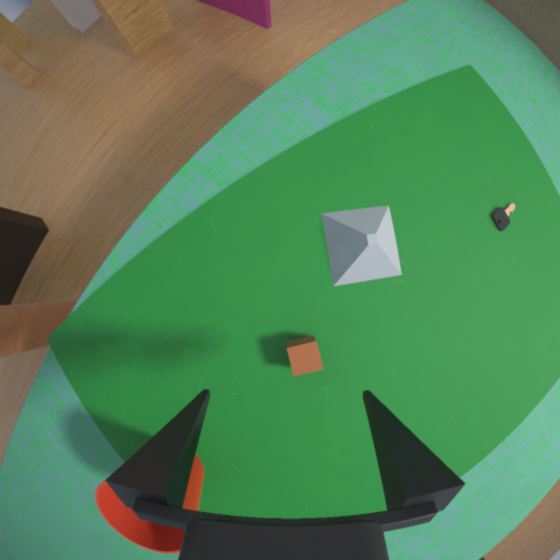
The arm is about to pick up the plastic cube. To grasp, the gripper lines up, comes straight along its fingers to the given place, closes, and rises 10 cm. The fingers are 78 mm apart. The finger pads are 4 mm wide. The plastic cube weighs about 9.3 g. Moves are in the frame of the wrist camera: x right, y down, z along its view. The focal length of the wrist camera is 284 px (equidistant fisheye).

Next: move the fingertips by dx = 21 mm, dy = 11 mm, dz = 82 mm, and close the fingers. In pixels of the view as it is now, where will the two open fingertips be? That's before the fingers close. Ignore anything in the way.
(261, 366) and (358, 365)

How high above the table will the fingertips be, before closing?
4 mm

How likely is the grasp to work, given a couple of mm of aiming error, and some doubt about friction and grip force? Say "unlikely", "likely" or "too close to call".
unlikely
